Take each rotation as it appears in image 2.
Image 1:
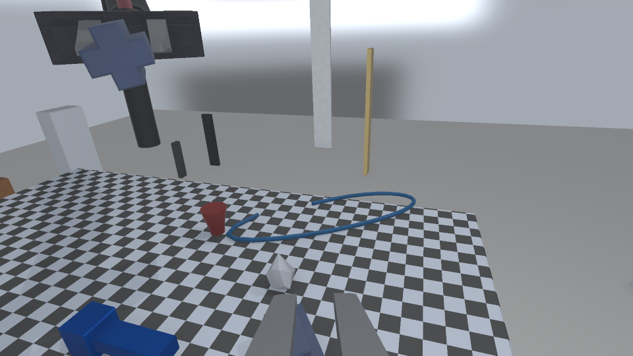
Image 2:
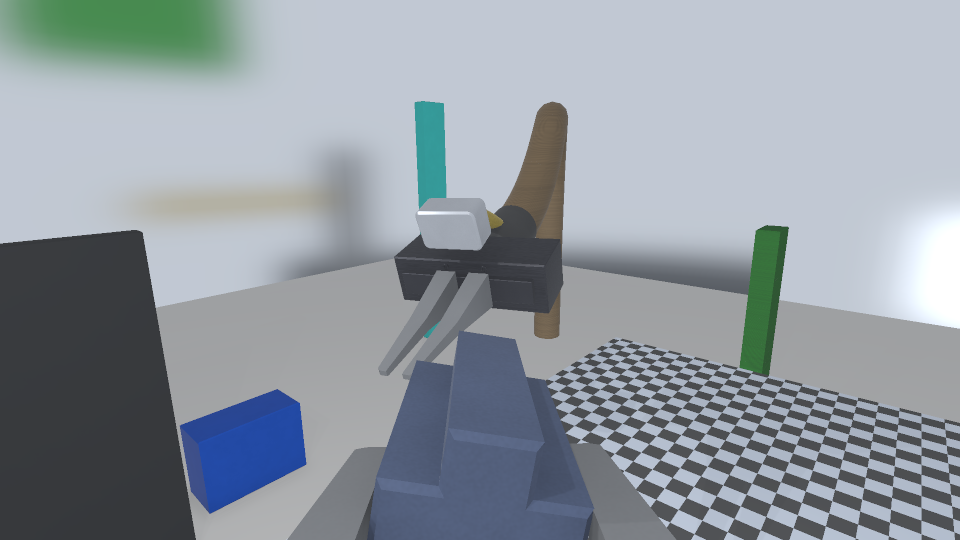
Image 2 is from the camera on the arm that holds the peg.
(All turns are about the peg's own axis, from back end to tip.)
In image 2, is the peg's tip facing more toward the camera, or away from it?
Away

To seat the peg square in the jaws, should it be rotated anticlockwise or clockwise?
Anticlockwise
